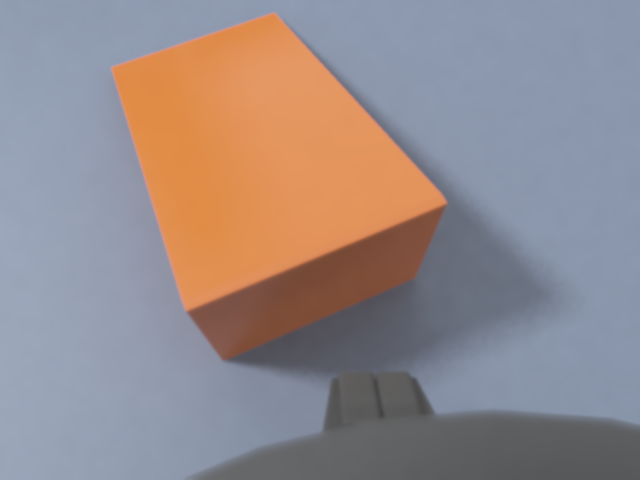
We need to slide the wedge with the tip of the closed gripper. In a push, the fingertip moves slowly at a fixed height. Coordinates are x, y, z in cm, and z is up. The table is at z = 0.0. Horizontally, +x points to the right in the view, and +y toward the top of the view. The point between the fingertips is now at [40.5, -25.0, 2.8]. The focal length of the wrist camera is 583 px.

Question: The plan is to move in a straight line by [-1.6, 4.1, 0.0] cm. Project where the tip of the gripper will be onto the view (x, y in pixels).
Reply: [295, 208]

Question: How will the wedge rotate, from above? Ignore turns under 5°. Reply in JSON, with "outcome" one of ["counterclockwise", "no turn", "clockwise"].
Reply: {"outcome": "no turn"}

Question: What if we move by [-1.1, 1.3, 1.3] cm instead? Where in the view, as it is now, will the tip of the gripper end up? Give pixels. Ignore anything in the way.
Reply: [317, 312]

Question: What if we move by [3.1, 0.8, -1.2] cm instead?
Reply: [511, 367]

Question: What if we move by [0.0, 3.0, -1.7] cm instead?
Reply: [363, 279]

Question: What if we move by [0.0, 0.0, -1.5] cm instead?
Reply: [366, 409]
